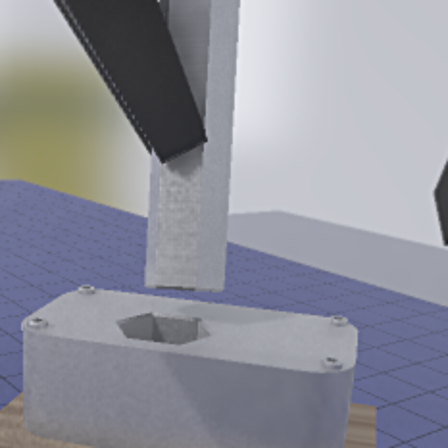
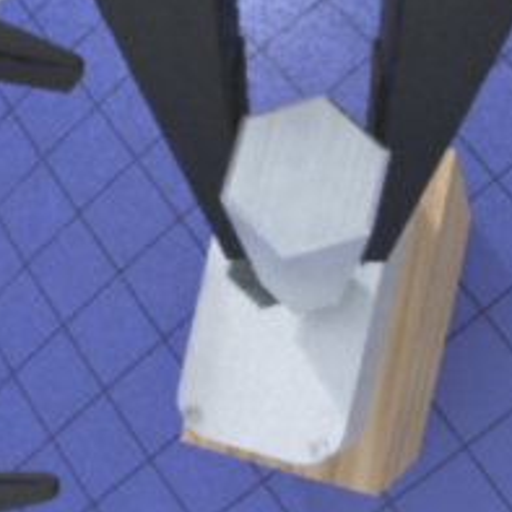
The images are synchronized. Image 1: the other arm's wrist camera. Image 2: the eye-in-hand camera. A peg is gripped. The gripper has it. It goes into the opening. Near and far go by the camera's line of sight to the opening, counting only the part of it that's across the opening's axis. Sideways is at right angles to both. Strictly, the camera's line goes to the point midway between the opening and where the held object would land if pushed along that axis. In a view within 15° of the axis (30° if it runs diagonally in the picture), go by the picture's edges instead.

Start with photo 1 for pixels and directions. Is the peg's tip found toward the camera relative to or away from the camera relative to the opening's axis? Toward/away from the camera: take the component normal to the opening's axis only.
Away

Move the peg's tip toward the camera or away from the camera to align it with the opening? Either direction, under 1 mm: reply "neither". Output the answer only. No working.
Toward

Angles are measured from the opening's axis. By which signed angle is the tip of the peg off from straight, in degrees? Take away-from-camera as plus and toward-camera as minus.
-15°

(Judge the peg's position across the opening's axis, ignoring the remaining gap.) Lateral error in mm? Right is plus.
4.3 mm
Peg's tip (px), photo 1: (183, 290)
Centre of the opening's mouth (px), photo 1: (165, 327)
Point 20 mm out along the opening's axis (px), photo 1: (169, 251)
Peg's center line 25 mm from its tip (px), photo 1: (188, 196)
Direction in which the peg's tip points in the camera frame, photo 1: [-0.05, 1.00, 0.05]
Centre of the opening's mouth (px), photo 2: (272, 260)
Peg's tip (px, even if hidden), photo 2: (305, 271)
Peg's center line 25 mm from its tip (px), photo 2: (305, 254)
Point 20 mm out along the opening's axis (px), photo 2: (245, 247)
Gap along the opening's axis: 7.3 mm
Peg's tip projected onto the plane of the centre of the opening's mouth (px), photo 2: (313, 275)
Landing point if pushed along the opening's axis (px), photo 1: (182, 316)
